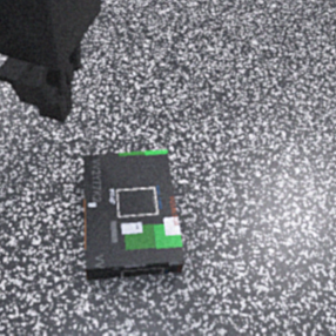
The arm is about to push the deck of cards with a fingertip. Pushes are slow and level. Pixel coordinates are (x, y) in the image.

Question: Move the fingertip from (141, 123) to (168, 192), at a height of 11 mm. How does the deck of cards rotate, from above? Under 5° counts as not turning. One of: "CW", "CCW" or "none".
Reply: CW

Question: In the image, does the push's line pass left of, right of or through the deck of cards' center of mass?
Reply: Right of it

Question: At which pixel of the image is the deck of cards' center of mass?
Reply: (130, 210)

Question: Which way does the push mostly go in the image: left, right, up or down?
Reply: down
